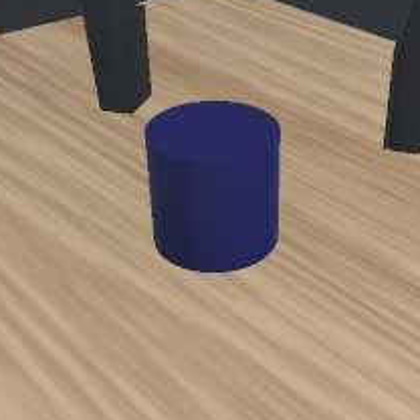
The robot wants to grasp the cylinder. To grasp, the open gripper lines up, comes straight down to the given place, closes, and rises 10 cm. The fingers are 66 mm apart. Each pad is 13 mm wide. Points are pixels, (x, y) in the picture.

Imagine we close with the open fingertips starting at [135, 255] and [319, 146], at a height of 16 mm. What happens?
It's held firmly, and lifts cleanly.
